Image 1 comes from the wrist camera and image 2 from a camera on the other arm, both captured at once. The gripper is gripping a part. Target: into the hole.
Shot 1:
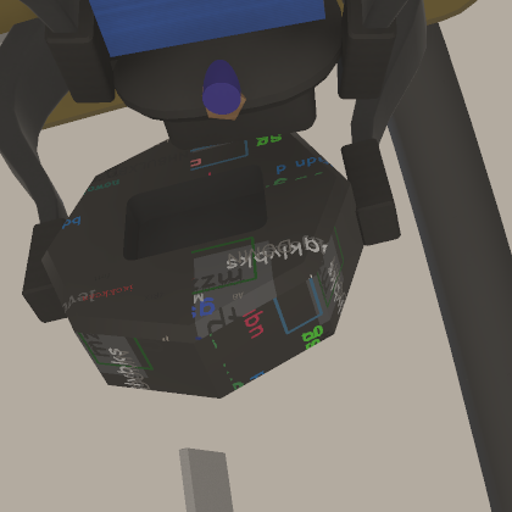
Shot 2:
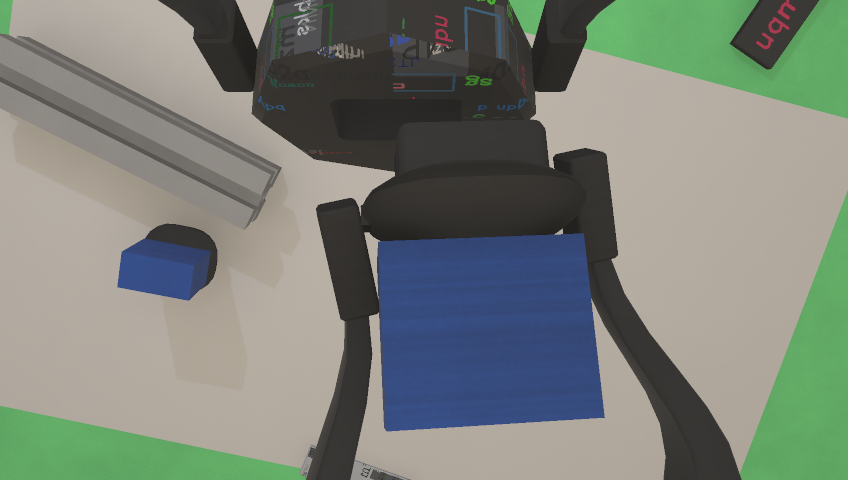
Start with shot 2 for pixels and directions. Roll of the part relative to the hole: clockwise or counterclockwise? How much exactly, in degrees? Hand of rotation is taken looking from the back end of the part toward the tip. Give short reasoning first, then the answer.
Across its tip, its midline runs from [398, 141] to [531, 138]
Matched to the hole, that would run from [398, 143] to [532, 136]
So it's rolled about 4° clockwise
Final answer: Clockwise, 4 degrees
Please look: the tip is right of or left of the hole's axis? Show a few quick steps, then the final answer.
Tip at [465, 139], hole at [398, 121]
Gap along the axis ≈ 9.4 mm
Pushed straight in, it lands at [464, 91]
Its miss has a component of 66.2 px right
Scale that way ≈ 5.33 px/mm
Offset = 66.2 / 5.33 = 12.4 mm
Final answer: Right
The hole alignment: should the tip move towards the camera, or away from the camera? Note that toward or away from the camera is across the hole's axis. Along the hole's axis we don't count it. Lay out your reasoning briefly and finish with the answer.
Shot 2: tip at [465, 139], hole at [398, 121]
Shot 1: tip at [244, 109], hole at [193, 211]
Let g be the gap along the axis, d the offset away from shot 2's camera, and s the offset to the right in shot 2
s ≈ 12.4 mm
In shot 2 it looks 3.0 mm out along the axis: 0.9 g + 0.44 d - 0.02 s = 3.0
In shot 1 it looks 12.7 mm out along the axis: 0.8 g - 0.59 d - 0.14 s = 12.7
Solving: g = 9.4 mm, d = -11.8 mm
Final answer: Away
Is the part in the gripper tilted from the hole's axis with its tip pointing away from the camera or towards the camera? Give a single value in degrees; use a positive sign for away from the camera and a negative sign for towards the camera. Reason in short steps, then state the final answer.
If it were straight, the part would be seen about 65° from end-on
It's seen about 69° from end-on
Its back end leans 69 - 65 = 4° away from the camera, so its tip points towards the camera
Final answer: -4
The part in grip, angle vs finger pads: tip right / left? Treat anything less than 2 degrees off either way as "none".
Right
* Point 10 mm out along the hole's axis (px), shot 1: [174, 165]
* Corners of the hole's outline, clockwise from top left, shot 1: [127, 196], [261, 162], [268, 227], [122, 263]
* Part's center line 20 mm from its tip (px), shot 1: [217, 5]
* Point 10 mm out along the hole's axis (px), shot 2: [398, 168]
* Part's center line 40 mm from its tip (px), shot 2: [483, 370]
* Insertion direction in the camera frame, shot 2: [0.00, -0.96, 0.29]
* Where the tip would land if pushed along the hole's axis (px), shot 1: [258, 153]
